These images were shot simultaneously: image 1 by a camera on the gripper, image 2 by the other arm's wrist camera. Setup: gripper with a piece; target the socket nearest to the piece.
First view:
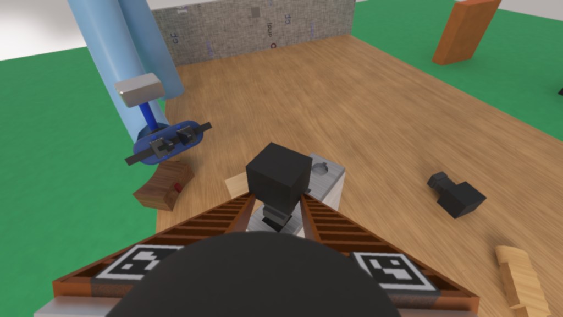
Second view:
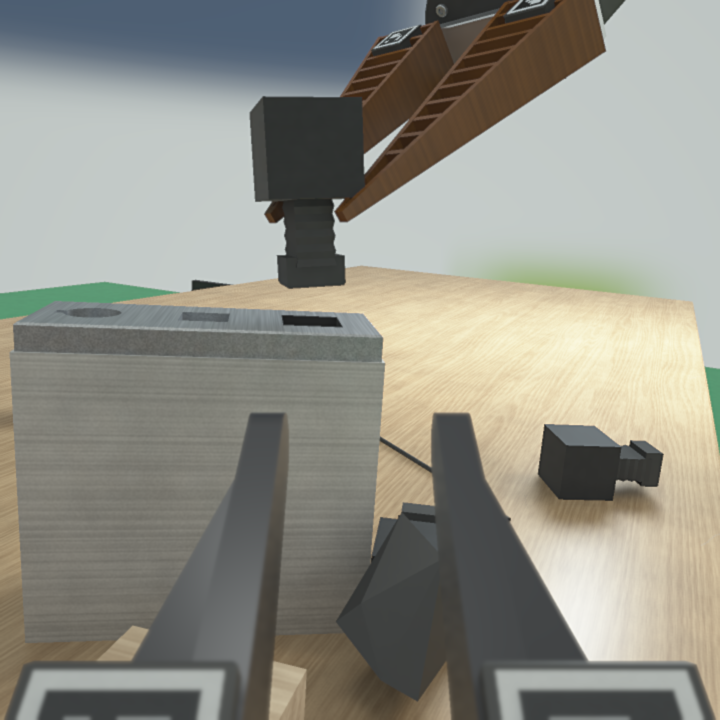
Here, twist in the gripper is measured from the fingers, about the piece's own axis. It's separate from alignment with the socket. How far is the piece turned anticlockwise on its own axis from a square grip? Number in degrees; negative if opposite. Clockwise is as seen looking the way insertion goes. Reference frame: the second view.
-29
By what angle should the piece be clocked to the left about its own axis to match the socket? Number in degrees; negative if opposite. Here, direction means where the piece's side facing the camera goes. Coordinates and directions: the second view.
7
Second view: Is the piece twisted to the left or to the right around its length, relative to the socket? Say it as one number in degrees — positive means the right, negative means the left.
7
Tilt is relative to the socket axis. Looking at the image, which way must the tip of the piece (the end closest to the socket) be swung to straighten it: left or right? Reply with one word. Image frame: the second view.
left
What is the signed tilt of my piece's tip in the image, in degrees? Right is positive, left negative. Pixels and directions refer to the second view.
5°
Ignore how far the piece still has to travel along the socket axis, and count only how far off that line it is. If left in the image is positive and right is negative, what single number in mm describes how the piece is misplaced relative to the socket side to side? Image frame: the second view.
+0.6 mm
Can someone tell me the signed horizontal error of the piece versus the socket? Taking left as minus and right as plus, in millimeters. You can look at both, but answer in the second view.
-0.6 mm
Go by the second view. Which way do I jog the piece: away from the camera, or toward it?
toward
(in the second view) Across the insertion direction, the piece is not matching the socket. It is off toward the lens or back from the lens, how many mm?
Back from the lens, 3.2 mm.
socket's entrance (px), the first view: [277, 218]
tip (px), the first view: [279, 212]
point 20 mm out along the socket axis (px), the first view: [275, 205]
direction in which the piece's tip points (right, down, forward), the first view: [-0.02, 0.74, 0.67]
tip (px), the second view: [311, 284]
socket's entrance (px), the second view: [311, 320]
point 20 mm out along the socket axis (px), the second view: [314, 261]
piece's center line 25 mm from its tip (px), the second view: [307, 209]
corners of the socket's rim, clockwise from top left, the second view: [281, 314], [336, 316], [343, 327], [283, 325]
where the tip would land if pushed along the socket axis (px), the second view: [309, 319]
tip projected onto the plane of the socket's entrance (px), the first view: [280, 219]
